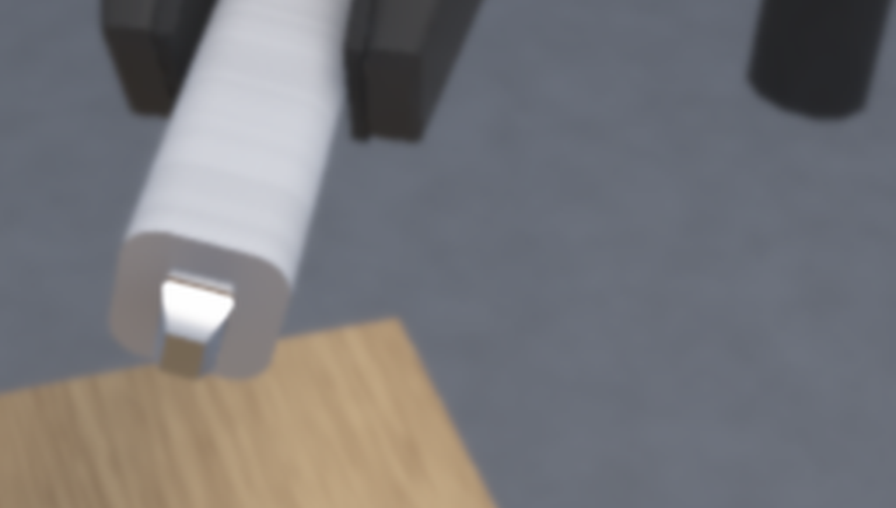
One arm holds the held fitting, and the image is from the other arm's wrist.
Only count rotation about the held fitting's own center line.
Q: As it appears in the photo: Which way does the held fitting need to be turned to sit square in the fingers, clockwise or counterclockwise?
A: counterclockwise
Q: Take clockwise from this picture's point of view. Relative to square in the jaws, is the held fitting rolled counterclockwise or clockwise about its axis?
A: clockwise
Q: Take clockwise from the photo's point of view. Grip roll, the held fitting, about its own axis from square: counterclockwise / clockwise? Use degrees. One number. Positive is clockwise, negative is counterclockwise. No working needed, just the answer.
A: 12
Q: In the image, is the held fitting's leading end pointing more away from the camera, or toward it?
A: toward
